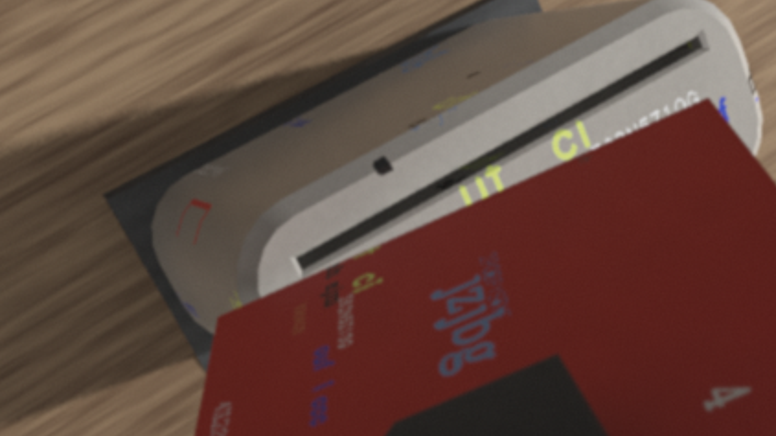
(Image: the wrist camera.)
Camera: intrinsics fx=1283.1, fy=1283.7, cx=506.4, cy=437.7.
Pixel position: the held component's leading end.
[458, 212]

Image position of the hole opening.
[511, 147]

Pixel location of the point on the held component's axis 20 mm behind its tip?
[474, 298]

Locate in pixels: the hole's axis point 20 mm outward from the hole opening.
[597, 153]

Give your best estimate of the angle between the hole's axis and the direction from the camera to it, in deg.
25

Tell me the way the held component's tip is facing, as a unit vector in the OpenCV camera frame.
[-0.10, -0.52, 0.85]

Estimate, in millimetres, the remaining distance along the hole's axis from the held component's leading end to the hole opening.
12.1 mm

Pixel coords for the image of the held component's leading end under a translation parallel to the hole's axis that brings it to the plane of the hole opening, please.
[415, 204]

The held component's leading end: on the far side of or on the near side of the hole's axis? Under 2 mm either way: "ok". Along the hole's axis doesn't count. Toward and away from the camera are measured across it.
Near side

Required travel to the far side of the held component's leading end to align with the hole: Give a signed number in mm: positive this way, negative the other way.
10.6

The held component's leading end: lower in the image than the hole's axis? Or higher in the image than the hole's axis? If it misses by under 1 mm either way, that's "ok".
Lower

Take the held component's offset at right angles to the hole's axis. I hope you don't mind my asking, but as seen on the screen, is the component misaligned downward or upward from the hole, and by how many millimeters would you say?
Downward, 7.4 mm

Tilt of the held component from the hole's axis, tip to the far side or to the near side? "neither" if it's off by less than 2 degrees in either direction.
Far side

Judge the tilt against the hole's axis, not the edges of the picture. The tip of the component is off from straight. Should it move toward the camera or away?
toward

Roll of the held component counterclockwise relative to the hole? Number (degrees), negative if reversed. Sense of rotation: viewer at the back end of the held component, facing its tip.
2

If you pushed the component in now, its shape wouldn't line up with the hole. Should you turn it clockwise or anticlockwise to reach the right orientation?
Turn it clockwise.
